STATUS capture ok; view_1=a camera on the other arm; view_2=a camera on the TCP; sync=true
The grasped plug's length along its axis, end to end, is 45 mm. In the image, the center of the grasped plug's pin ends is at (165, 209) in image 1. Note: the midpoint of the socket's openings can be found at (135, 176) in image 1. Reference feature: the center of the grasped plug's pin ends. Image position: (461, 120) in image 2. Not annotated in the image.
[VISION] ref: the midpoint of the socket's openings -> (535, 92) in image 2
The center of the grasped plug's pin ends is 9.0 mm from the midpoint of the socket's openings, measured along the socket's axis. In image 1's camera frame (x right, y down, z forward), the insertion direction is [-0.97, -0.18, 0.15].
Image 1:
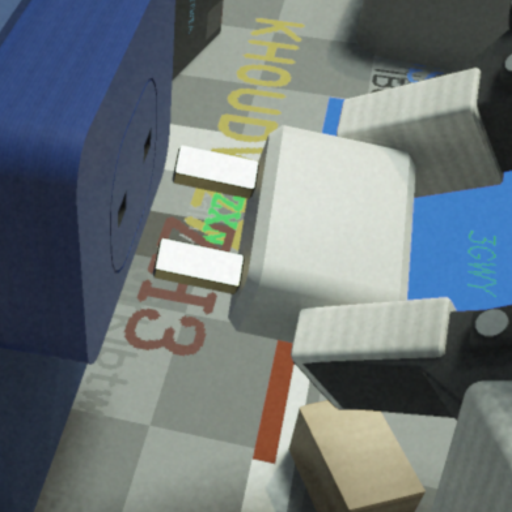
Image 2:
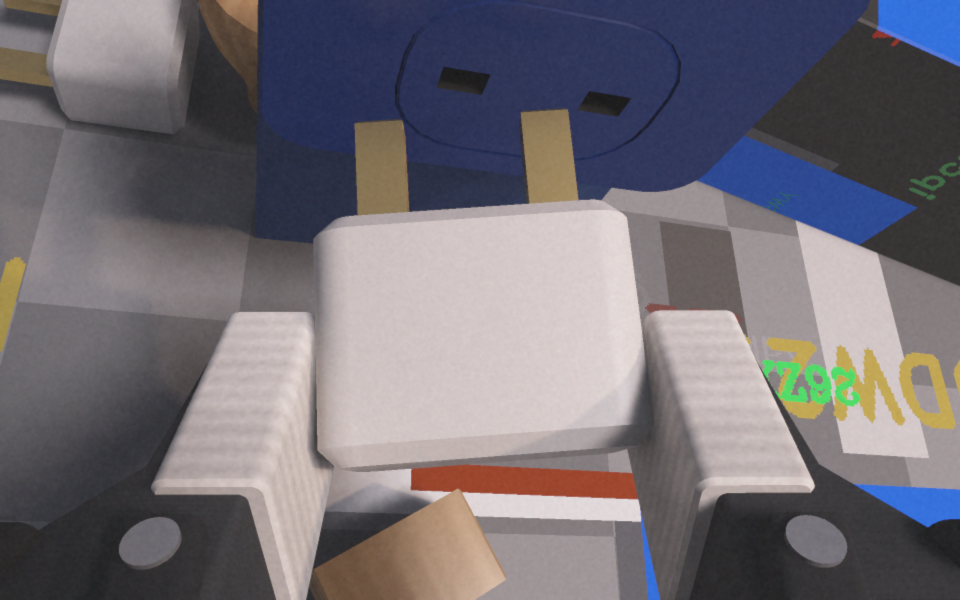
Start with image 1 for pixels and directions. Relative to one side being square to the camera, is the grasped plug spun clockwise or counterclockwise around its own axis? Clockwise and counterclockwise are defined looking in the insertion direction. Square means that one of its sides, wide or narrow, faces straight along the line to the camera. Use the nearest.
Clockwise
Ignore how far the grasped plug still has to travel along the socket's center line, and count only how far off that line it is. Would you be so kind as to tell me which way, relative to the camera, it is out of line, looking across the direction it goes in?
Toward the camera
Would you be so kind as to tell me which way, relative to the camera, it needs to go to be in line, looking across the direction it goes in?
Away from the camera
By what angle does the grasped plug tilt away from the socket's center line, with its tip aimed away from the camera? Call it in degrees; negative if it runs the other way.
-9
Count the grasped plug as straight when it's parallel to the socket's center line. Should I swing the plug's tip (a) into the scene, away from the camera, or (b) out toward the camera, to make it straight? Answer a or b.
a
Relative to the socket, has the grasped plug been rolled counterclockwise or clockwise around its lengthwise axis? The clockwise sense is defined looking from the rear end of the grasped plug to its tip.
Counterclockwise
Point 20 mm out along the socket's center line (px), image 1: (230, 190)
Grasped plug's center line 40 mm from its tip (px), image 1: (366, 252)
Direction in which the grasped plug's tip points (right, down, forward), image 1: [-0.98, -0.20, -0.02]
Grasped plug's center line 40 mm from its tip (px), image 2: (484, 417)
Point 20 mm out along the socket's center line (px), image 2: (544, 210)
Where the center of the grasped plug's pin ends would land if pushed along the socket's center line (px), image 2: (460, 67)
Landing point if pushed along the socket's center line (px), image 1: (120, 202)
